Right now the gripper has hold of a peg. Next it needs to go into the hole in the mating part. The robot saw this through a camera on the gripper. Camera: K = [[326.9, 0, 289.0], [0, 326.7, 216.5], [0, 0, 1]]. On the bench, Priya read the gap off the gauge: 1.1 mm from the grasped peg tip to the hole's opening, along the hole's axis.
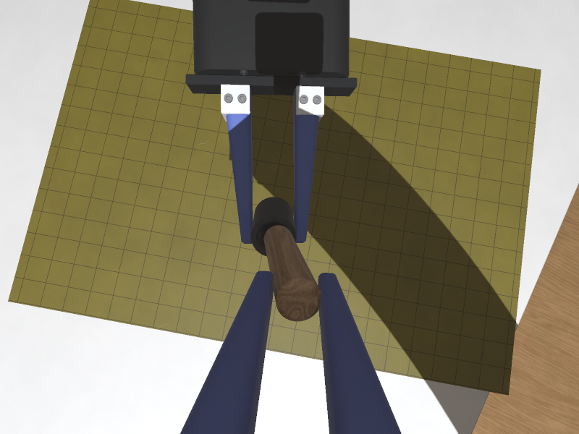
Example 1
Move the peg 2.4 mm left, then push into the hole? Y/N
No. Swing the peg's back end 5° left and 8° farther from the camera, pivoting on its tip. Then make that move, and push it straight in.

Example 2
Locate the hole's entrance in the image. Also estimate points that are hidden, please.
(273, 237)

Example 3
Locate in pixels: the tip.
(277, 238)

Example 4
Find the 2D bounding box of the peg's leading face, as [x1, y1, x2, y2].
[267, 227, 288, 248]

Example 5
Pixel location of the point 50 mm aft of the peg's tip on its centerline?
(288, 269)

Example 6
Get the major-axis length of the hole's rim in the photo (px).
30 px

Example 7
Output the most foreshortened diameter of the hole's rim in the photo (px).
28 px

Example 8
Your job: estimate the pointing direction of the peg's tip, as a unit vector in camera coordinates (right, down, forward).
[-0.13, -0.21, 0.97]

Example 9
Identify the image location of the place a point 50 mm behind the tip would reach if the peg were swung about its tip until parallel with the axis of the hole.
(279, 283)

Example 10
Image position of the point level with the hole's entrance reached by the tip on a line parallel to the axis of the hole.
(277, 237)
